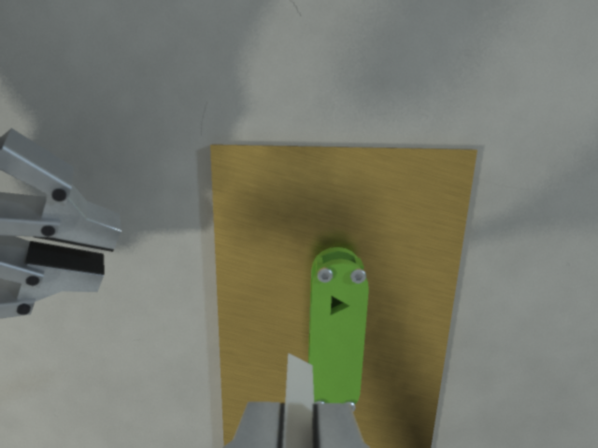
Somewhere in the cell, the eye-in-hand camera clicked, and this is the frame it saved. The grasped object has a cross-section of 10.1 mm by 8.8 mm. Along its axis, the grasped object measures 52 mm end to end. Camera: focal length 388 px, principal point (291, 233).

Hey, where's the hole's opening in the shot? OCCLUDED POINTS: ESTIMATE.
(337, 305)

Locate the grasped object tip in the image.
(296, 365)

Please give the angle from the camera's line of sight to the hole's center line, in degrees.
28 degrees

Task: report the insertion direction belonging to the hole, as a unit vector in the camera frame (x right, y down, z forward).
[0.02, -0.30, 0.95]

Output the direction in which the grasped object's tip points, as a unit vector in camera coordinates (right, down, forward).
[0.02, -0.30, 0.95]

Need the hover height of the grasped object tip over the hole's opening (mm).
44.8 mm

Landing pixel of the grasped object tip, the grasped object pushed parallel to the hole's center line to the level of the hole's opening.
(297, 306)

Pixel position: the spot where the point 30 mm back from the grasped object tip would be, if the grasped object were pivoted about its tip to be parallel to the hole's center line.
(294, 429)

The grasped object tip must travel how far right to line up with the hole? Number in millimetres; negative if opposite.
18.7

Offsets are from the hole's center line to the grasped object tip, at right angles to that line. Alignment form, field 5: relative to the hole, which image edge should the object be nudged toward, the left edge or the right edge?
Right edge
